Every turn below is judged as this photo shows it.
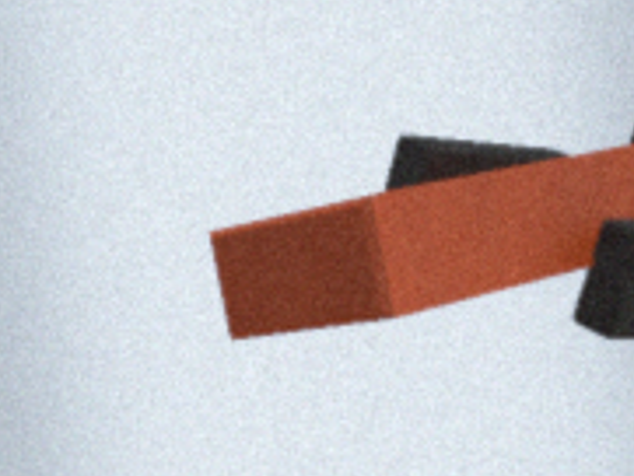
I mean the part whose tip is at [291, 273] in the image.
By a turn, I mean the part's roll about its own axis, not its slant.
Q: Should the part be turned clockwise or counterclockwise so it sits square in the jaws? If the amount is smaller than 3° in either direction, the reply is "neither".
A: Clockwise
